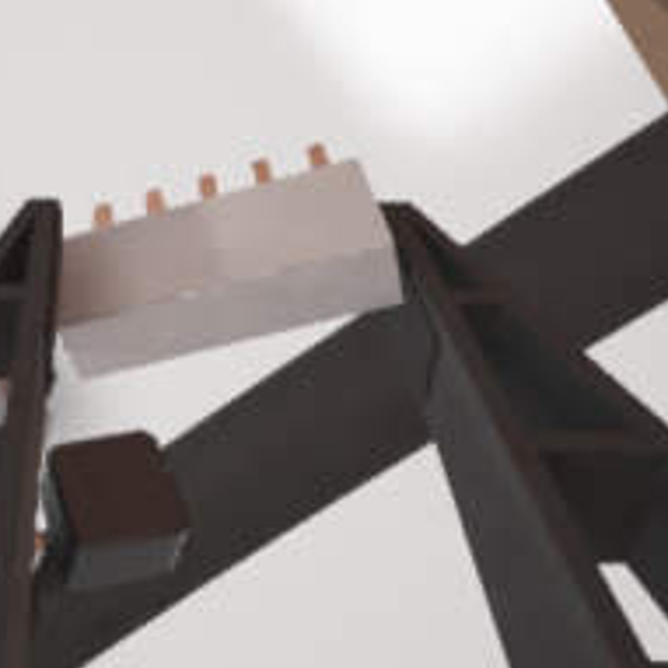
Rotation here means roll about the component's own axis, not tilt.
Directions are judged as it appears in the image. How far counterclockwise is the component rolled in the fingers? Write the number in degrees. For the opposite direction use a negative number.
18
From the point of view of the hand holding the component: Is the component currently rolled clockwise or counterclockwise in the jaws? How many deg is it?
counterclockwise, 18°
